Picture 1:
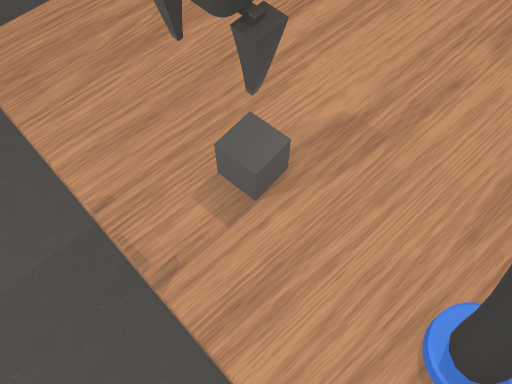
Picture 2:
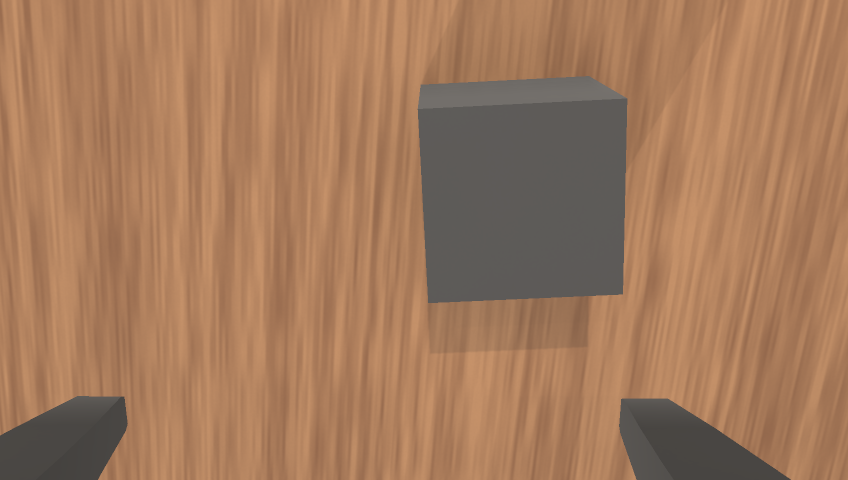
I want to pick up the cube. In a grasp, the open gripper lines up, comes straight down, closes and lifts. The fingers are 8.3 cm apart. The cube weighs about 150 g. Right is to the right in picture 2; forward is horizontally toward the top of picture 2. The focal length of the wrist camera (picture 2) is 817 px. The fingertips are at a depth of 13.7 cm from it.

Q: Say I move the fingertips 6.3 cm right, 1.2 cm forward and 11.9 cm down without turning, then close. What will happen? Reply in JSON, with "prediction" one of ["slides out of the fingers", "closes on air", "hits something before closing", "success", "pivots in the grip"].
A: {"prediction": "hits something before closing"}
